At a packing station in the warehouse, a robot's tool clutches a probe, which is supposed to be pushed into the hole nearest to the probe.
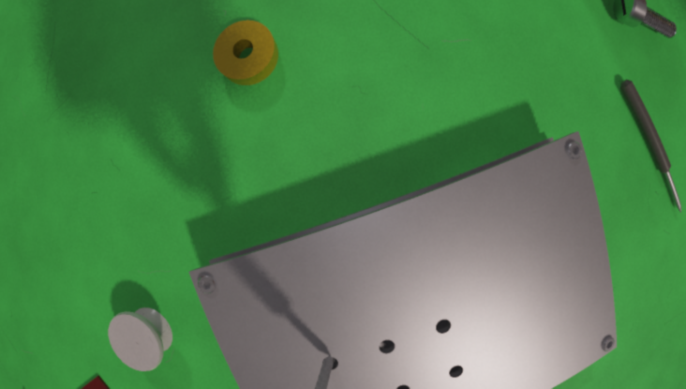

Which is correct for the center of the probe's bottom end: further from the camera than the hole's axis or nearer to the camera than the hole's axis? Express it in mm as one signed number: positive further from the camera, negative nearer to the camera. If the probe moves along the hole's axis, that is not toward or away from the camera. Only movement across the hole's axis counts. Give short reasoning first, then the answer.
Leading end at (330, 355), hole at (330, 363)
Gap along the axis ≈ 0.2 mm
Pushed straight in, it lands at (330, 355)
Its miss has a component of 8.1 px nearer to the camera
Scale that way ≈ 2.55 px/mm
Offset = 8.1 / 2.55 = 3.2 mm
=> -3.2
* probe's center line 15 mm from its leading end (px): (323, 378)
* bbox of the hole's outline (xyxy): [322, 356, 338, 370]
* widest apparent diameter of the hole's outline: 16 px
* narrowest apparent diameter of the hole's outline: 13 px
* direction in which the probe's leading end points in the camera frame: [0.13, 0.05, 0.99]
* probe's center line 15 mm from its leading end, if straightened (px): (327, 378)
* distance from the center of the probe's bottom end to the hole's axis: 3.2 mm
